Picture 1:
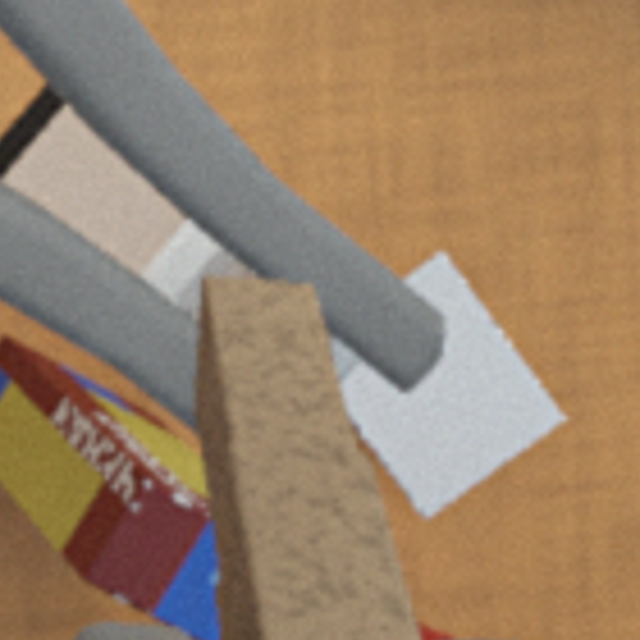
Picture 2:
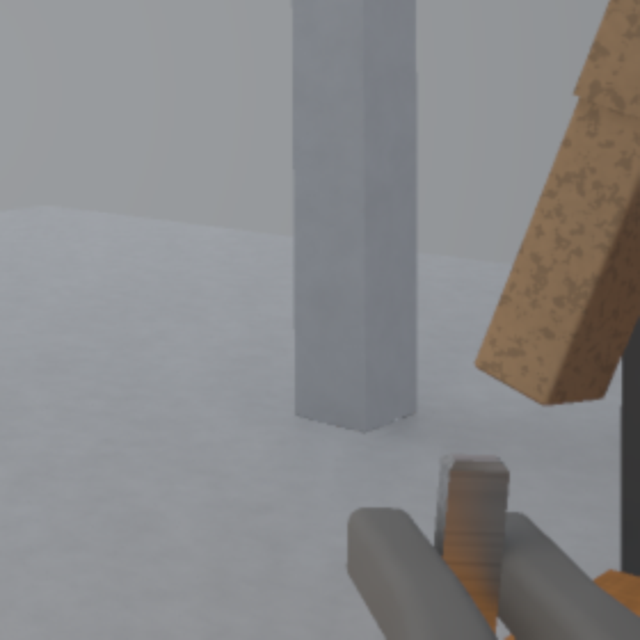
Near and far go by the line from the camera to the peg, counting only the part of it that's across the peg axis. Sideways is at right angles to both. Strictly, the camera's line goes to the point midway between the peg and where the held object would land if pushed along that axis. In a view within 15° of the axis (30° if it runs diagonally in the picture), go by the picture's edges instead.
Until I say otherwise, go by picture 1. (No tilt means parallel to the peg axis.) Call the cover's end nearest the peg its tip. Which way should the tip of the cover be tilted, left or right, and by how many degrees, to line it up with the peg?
Left, 10 degrees
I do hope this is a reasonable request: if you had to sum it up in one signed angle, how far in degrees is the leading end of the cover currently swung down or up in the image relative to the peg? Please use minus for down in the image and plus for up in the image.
+12°
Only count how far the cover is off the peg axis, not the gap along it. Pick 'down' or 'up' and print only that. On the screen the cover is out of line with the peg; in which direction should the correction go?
down
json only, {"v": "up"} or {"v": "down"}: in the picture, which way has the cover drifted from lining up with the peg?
{"v": "up"}
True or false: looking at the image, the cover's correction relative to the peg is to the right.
True
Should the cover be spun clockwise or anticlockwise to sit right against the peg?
clockwise
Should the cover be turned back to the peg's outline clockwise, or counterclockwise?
clockwise
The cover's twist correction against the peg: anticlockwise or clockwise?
The twist correction is clockwise.
